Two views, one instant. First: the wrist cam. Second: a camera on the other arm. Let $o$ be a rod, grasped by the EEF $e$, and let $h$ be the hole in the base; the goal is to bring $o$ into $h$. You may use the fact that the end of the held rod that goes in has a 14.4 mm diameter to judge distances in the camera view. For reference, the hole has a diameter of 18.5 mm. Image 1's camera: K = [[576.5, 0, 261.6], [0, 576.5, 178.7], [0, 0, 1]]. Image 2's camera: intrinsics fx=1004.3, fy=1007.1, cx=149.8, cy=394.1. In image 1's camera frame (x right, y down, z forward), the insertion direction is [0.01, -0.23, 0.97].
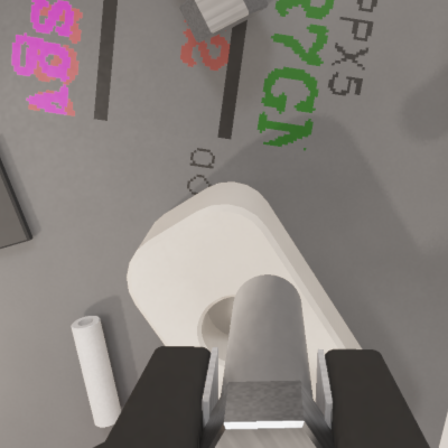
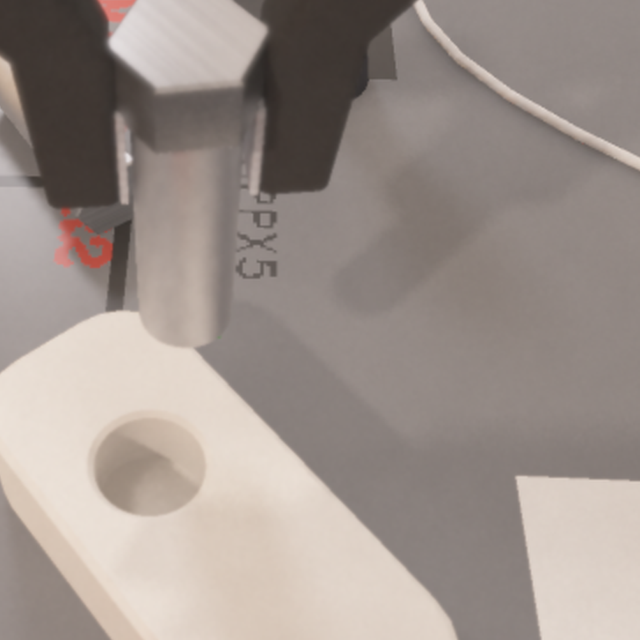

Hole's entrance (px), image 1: (238, 332)
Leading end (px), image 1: (267, 306)
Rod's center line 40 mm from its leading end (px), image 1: (266, 430)
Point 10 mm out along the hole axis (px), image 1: (235, 353)
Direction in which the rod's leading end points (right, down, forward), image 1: [0.01, -0.23, 0.97]
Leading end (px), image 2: (185, 310)
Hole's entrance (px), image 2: (149, 462)
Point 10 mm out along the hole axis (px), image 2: (148, 430)
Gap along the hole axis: 18.5 mm
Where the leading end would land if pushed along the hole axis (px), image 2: (184, 377)
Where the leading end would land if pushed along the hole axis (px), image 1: (267, 272)

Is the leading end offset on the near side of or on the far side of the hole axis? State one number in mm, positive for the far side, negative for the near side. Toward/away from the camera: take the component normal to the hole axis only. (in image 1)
-16.4

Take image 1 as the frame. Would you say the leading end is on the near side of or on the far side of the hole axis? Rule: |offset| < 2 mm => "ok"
Near side

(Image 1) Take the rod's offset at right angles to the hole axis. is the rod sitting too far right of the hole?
yes

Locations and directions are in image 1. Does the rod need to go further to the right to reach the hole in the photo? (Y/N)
N
